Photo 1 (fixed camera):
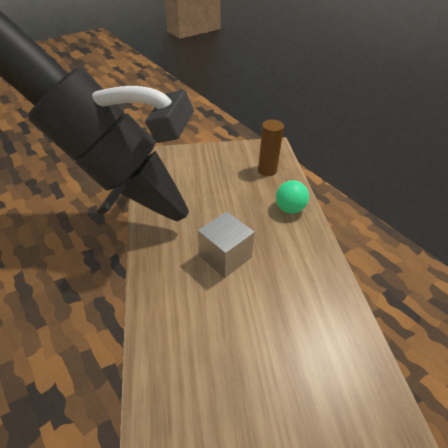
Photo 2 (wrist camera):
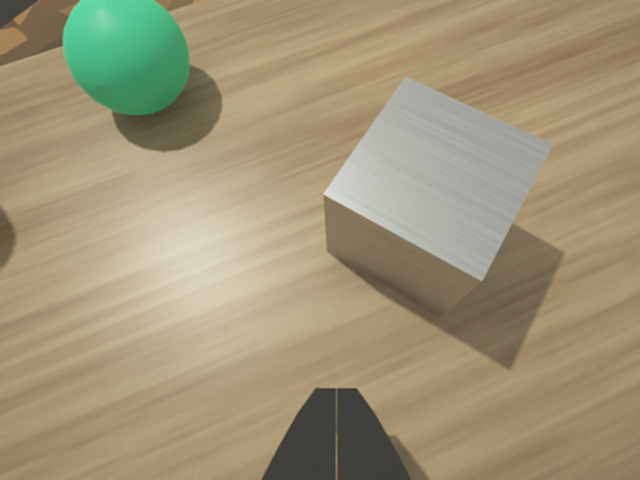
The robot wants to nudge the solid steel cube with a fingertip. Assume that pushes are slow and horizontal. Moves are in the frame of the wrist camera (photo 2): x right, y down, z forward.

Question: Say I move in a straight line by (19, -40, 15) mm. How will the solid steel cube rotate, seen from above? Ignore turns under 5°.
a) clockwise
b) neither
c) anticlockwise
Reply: b

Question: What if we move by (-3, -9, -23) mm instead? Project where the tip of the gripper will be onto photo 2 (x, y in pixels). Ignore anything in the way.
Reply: (323, 413)

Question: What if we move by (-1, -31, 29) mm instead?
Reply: (330, 274)

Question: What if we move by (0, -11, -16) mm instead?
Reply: (339, 387)

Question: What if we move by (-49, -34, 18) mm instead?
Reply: (161, 264)
